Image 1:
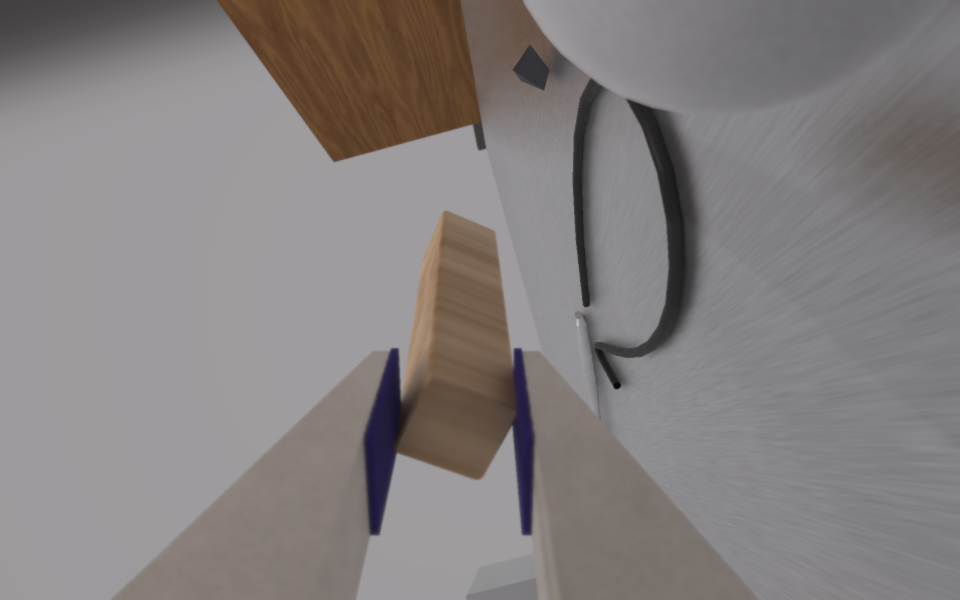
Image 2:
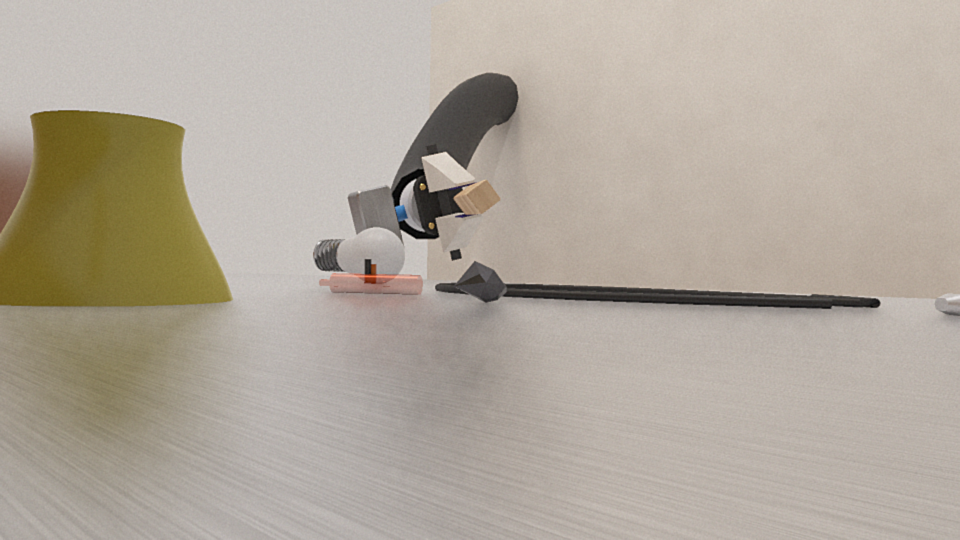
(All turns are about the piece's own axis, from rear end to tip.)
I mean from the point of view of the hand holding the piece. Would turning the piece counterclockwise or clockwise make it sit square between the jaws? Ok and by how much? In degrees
counterclockwise, 24 degrees

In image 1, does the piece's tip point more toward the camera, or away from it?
away

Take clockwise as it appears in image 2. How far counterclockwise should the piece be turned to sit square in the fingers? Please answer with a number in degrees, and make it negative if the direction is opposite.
-24

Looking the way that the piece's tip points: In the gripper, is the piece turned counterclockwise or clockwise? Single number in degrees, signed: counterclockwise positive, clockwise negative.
-24

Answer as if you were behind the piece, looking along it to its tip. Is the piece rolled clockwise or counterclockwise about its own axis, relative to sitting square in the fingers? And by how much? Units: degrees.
clockwise, 24 degrees
